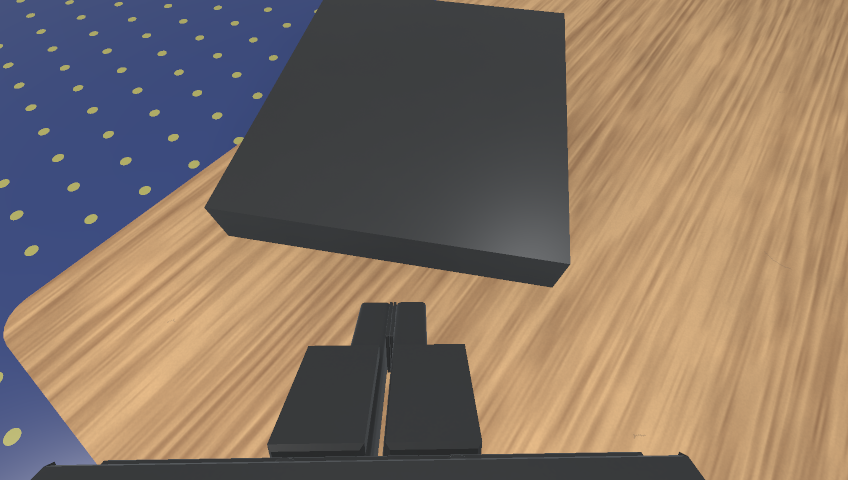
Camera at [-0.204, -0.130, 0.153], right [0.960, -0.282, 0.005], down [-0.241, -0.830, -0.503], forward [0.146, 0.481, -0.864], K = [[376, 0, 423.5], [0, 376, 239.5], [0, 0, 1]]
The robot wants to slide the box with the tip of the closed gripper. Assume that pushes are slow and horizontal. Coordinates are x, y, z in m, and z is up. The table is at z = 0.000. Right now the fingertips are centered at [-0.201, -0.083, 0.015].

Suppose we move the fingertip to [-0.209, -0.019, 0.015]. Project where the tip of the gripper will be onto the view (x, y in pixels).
[342, 193]

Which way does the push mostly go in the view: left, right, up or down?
up

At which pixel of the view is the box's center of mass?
[418, 109]

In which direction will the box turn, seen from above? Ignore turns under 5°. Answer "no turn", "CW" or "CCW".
CW
